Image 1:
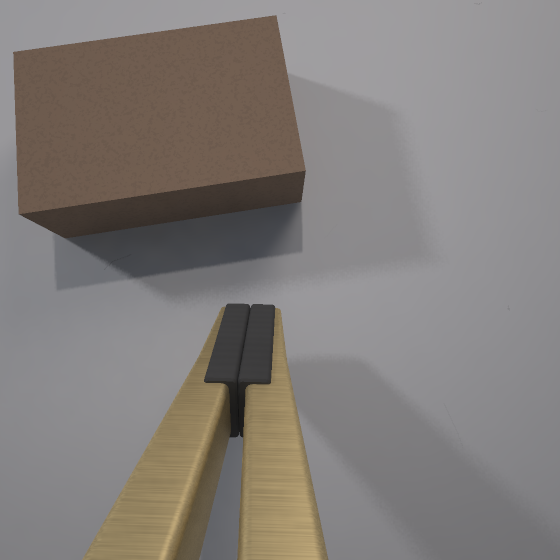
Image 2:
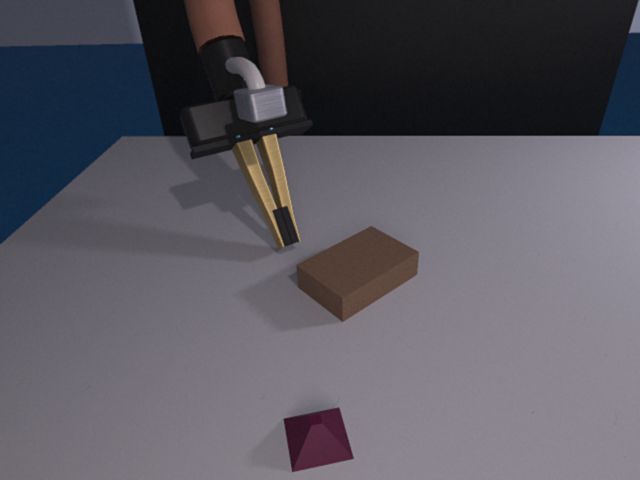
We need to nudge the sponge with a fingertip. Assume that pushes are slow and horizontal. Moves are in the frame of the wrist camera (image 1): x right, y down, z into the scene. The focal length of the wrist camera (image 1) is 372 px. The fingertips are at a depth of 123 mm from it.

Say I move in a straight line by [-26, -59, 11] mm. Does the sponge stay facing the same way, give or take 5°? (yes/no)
yes
